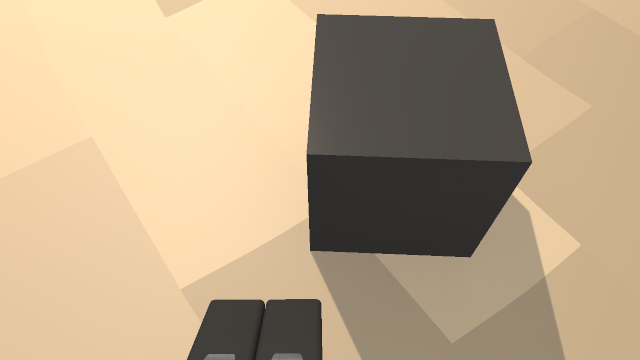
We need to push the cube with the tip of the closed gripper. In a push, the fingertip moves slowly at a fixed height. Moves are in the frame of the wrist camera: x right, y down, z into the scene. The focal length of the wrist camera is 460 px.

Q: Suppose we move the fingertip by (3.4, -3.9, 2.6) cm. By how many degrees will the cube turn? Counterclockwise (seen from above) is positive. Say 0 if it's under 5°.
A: 0

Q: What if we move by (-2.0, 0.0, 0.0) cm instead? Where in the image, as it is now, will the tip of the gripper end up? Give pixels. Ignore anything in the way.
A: (164, 315)
